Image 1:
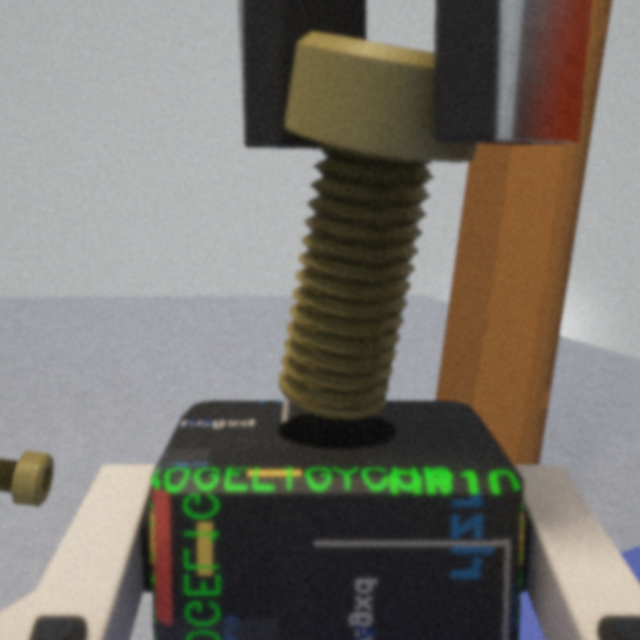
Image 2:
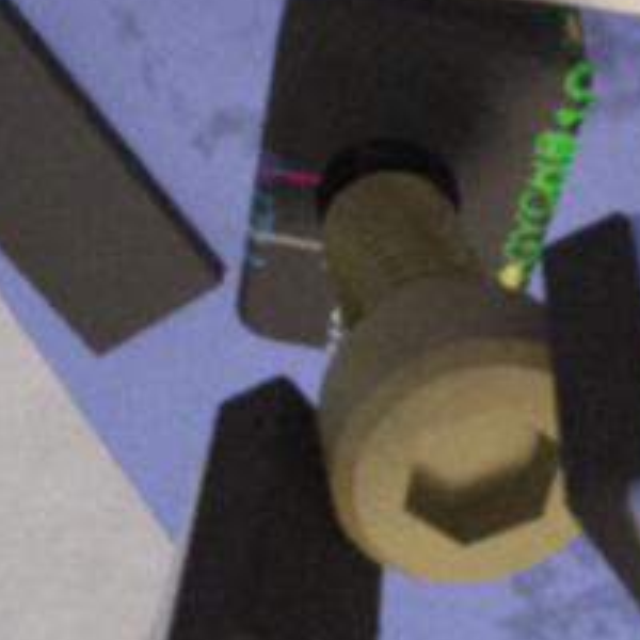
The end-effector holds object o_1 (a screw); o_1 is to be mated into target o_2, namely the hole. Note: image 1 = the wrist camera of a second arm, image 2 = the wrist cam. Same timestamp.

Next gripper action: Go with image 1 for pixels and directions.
Swing the screw's tail end 10° left and 10° to the far side, pivoting on its tip. Shift the screw 1.1 mm right and 0.5 mm to the far side. Then push it straight in.

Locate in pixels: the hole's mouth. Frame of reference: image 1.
[337, 429]

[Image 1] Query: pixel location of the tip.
[331, 394]

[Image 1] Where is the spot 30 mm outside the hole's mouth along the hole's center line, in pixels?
[337, 262]

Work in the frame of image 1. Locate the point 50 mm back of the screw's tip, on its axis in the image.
[384, 114]

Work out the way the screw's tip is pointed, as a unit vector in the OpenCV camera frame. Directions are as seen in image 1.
[-0.16, 0.95, 0.27]

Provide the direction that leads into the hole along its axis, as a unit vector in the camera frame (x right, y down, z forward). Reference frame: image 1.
[0.00, 0.99, 0.10]

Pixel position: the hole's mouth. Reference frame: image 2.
[388, 203]

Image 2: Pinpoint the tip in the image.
[388, 234]

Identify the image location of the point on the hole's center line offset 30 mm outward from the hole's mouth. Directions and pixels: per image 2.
[379, 324]

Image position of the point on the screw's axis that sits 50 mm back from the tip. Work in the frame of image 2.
[461, 422]

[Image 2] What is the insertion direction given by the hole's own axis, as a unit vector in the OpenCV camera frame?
[0.00, -0.63, 0.77]

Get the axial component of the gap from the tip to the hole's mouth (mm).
6.5 mm

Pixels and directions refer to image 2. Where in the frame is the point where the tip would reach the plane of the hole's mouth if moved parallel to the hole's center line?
[390, 210]

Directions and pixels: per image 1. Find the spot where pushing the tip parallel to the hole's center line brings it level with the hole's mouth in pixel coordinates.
[331, 429]

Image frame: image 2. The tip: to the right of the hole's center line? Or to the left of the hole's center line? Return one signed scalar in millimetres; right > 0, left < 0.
0.3
